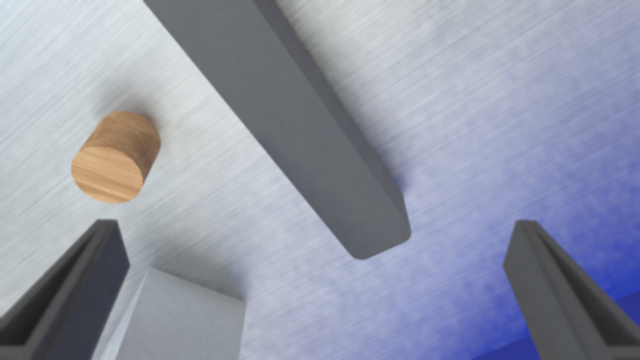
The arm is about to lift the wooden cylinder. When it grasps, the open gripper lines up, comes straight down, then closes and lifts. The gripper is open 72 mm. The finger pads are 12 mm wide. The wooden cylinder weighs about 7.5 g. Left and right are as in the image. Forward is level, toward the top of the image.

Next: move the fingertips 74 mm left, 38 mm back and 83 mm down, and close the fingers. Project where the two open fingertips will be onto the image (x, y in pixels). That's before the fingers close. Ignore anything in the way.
(16, 166) and (214, 167)

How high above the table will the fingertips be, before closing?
20 mm

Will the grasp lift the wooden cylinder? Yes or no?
Yes
